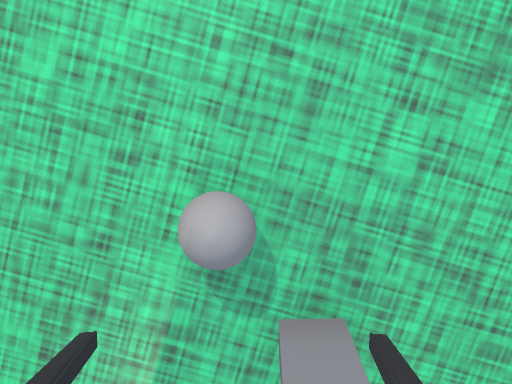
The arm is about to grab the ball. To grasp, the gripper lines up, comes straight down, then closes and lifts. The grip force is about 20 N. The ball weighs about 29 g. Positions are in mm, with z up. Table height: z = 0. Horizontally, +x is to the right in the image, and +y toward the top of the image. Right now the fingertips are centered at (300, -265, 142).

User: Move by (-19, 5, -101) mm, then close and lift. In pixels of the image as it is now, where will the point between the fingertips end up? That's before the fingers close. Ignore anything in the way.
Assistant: (210, 240)

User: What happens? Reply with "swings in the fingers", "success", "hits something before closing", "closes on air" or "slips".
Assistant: slips

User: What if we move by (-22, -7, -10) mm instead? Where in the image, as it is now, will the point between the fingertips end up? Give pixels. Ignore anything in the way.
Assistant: (171, 342)

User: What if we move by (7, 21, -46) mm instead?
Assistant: (256, 239)
